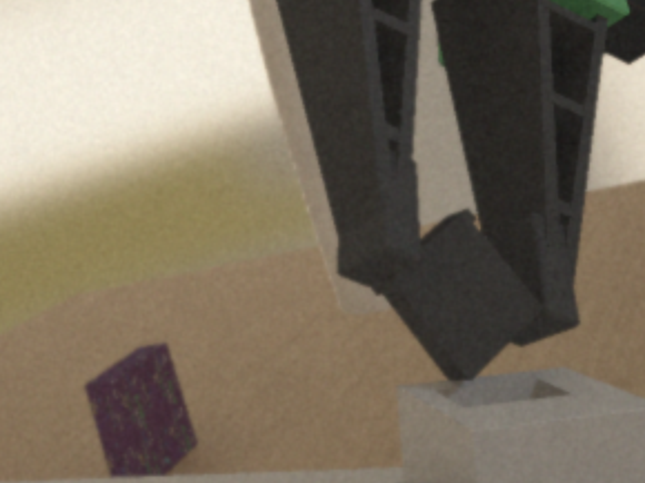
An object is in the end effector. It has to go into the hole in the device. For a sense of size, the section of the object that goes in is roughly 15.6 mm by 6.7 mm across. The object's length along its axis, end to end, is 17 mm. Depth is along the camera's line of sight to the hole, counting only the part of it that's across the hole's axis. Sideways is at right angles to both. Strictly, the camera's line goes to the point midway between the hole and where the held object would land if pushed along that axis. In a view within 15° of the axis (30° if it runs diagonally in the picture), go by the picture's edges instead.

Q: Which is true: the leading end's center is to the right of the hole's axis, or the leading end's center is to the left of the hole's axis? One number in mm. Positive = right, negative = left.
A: 0
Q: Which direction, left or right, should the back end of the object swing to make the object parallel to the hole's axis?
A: Right
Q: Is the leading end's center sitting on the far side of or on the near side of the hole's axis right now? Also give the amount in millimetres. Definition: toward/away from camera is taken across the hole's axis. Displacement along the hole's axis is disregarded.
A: Far side, 5 mm
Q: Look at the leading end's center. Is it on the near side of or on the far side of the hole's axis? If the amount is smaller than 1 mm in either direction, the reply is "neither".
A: Far side
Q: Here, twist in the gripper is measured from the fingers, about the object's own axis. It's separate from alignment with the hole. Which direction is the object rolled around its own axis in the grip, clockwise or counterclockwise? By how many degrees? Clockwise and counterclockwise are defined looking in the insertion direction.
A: Clockwise, 21°
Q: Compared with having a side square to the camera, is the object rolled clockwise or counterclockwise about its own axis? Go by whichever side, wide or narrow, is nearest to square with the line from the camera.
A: Counterclockwise
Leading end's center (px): (496, 345)
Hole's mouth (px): (502, 392)
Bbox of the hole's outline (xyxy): [433, 378, 574, 407]
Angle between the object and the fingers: 51°
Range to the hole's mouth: 13.5 cm
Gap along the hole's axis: 5 mm
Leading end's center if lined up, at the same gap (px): (498, 355)
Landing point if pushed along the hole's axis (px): (500, 381)
